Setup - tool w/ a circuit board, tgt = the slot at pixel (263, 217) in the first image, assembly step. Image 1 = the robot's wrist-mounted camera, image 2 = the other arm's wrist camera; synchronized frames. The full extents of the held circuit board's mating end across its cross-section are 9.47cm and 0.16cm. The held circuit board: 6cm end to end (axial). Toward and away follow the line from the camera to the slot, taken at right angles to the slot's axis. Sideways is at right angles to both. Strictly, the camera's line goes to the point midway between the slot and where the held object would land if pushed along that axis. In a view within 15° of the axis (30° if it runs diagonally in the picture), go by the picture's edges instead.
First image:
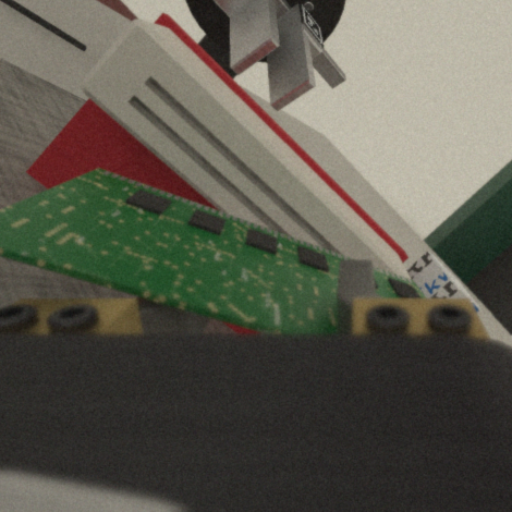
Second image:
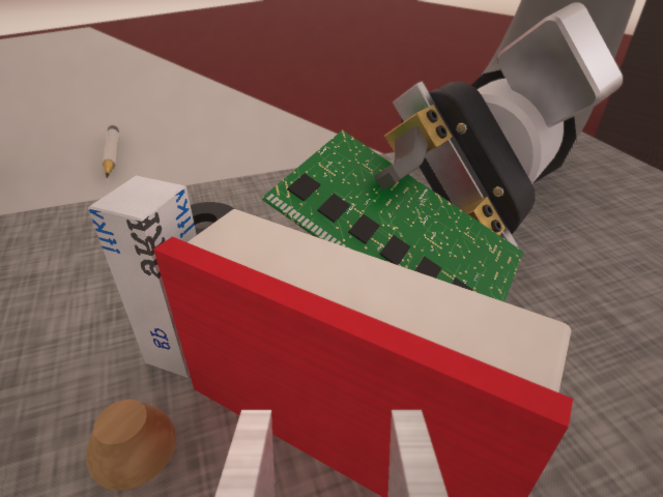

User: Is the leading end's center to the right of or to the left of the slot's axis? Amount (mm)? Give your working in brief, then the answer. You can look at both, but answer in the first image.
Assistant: Leading end at (270, 231), slot at (263, 217)
Gap along the axis ≈ 8.8 mm
Pushed straight in, it lands at (271, 222)
Its miss has a component of 9.3 px to the right
Scale that way ≈ 3.32 px/mm
Offset = 9.3 / 3.32 = 2.8 mm
Answer: Right, 2.8 mm

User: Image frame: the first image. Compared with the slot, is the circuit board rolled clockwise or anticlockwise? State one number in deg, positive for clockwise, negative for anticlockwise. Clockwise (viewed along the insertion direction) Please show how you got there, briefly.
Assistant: Across its leading end, its midline runs from (108, 174) to (405, 280)
Matched to the slot, that would run from (140, 116) to (373, 323)
So it's rolled about 23° anticlockwise
Answer: -23

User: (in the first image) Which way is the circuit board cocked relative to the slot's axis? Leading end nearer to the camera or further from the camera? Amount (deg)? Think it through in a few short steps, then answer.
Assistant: If it were straight, the circuit board would be seen about 19° from end-on
It's seen about 16° from end-on
Its back end leans 19 - 16 = 3° nearer to the camera, so its leading end points further from the camera
Answer: Further, 3°

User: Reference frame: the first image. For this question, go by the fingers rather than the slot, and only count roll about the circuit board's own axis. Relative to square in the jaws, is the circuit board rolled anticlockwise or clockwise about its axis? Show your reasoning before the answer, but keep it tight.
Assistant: Across its leading end, its midline runs from (108, 174) to (405, 280)
Square in the fingers, that would run from (104, 239) to (419, 224)
So it's rolled about 24° clockwise
Answer: Clockwise

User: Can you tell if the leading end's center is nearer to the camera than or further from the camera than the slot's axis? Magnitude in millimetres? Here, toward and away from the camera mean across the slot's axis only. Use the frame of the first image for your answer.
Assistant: Further, 1.2 mm

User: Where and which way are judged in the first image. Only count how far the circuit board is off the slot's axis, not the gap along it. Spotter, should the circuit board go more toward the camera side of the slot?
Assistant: Yes

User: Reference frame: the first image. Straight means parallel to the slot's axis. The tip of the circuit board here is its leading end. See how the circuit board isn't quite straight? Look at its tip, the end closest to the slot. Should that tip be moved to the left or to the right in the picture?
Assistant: Right

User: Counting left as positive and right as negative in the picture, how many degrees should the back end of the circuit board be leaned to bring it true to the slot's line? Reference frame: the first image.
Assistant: 2°
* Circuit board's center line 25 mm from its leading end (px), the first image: (269, 260)
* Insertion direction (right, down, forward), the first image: [-0.12, -0.36, 0.93]
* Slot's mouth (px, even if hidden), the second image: (365, 293)
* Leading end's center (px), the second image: (369, 274)
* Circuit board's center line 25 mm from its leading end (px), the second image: (397, 234)
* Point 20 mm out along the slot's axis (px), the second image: (389, 260)
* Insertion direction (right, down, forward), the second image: [-0.50, 0.52, -0.69]
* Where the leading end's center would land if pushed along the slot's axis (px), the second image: (357, 289)
